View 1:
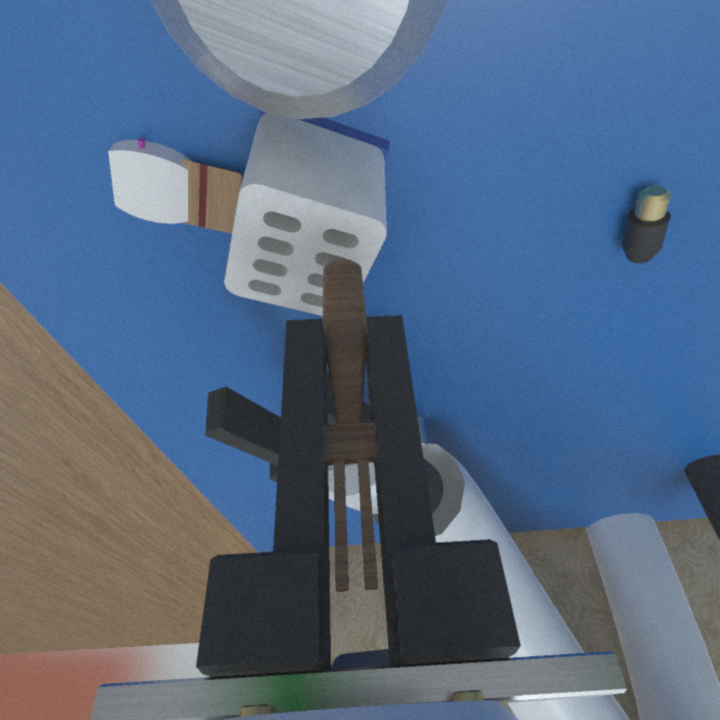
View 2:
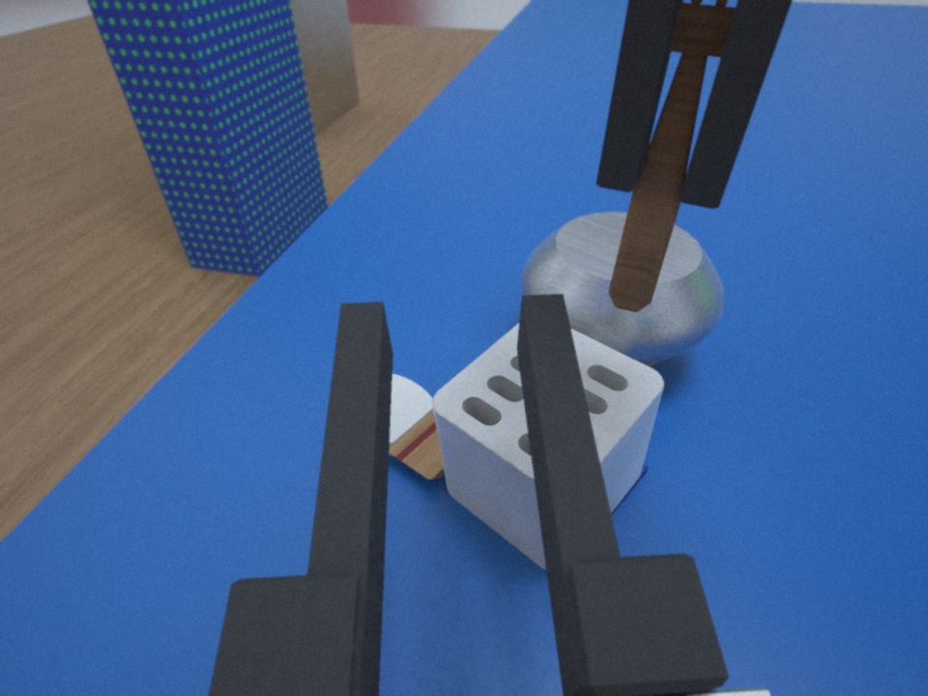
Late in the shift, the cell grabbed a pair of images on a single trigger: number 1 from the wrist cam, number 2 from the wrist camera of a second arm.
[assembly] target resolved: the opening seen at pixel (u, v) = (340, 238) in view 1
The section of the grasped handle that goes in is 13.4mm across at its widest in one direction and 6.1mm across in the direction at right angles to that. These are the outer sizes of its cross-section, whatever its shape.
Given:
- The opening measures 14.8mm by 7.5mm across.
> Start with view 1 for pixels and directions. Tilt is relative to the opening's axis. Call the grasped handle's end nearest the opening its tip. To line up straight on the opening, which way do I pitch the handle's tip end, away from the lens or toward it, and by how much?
Toward the lens, 10°
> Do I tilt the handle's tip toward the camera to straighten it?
Yes.
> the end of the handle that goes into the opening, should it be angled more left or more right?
right
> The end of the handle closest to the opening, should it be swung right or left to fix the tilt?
It should be swung right.
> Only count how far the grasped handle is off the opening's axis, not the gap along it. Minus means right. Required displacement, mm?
0.9 mm
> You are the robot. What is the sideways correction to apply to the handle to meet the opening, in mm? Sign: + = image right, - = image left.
-0.9 mm
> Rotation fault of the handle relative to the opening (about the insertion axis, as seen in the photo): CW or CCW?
CCW
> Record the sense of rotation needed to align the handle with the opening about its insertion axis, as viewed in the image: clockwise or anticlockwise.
clockwise
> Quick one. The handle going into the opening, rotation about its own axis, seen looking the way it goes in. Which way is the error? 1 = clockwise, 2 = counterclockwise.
2
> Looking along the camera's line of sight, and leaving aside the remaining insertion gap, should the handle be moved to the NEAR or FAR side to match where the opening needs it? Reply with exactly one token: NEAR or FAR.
FAR
